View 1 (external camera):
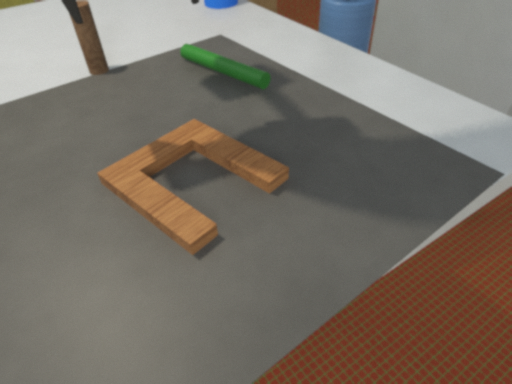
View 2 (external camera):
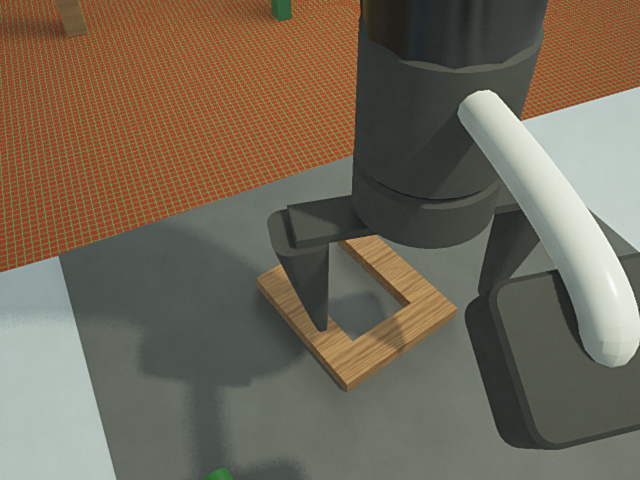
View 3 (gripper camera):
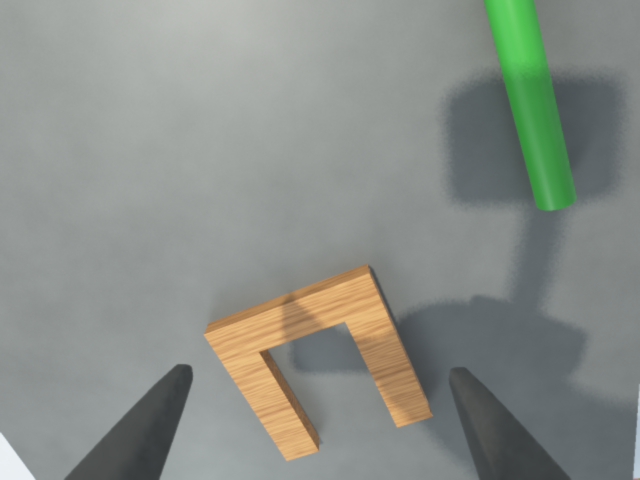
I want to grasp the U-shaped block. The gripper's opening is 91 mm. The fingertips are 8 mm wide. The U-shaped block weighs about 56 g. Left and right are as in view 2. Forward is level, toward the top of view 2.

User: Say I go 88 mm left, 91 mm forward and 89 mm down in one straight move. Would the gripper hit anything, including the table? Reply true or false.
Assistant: false
